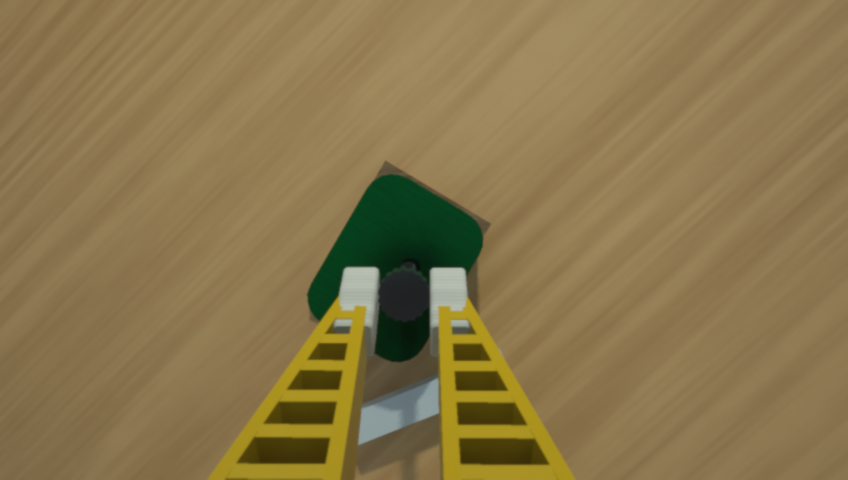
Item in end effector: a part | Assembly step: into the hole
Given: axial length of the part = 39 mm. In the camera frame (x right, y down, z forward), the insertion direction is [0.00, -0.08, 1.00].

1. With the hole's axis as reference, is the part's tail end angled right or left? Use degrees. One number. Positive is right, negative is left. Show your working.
Tip at [408, 270]
30 mm back along its center line: [405, 289]
If it were straight, that would be at [405, 285]
The difference has a component of 0.5 px left
At about 3.5 px/mm, that's 0.5 / 3.5 = 0.1 mm
Its tail end leans asin(0.1 / 30) = 0° that way
Answer: 0

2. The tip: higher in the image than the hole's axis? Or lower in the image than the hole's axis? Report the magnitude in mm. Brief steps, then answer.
Tip at [408, 270], hole at [411, 267]
Gap along the axis ≈ 7.3 mm
Pushed straight in, it lands at [408, 267]
Its miss has a component of 0.3 px down in the image
Scale that way ≈ 2.86 px/mm
Offset = 0.3 / 2.86 = 0.1 mm
Answer: Lower, 0.1 mm

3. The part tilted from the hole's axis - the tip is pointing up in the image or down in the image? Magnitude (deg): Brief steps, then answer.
Tip at [408, 270]
30 mm back along its center line: [405, 289]
If it were straight, that would be at [405, 285]
The difference has a component of 4.1 px down in the image
At about 3.47 px/mm, that's 4.1 / 3.47 = 1.2 mm
Its tail end leans asin(1.2 / 30) = 2° that way, so its tip points up in the image
Answer: Up, 2°

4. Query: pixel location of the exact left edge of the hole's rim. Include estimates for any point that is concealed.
[401, 267]

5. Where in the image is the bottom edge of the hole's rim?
[411, 276]
